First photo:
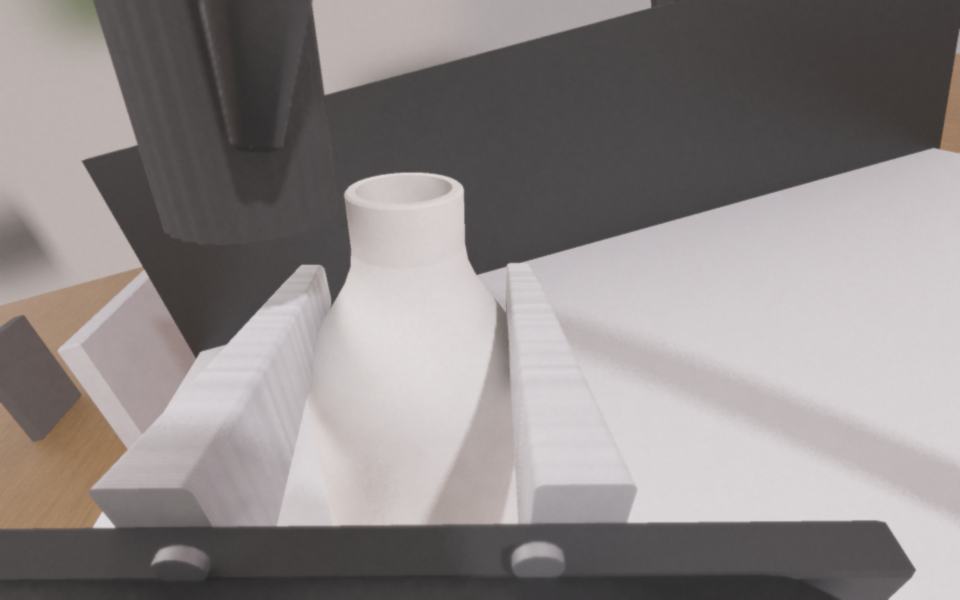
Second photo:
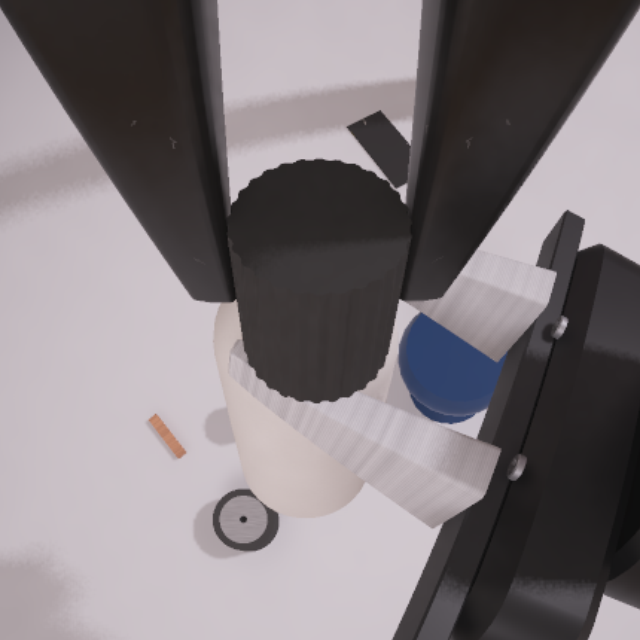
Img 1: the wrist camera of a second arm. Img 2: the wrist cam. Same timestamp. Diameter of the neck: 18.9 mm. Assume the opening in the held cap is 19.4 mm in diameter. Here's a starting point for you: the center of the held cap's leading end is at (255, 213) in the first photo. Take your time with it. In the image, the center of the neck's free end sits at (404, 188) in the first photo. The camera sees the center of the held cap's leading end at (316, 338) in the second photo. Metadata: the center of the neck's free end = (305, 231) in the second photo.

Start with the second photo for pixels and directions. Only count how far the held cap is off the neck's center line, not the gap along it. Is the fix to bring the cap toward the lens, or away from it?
Away from the lens, 23 mm.
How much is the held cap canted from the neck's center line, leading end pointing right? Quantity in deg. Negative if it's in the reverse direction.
0.0
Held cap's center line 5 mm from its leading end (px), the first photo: (247, 178)
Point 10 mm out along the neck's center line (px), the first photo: (399, 123)
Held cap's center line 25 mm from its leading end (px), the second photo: (319, 233)
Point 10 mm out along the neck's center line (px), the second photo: (305, 192)
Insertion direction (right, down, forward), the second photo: [-0.01, 0.61, 0.79]
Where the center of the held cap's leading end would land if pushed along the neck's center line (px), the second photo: (316, 338)
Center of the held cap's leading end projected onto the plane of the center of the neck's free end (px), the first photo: (255, 214)
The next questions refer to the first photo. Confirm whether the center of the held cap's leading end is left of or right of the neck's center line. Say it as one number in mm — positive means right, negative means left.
-22
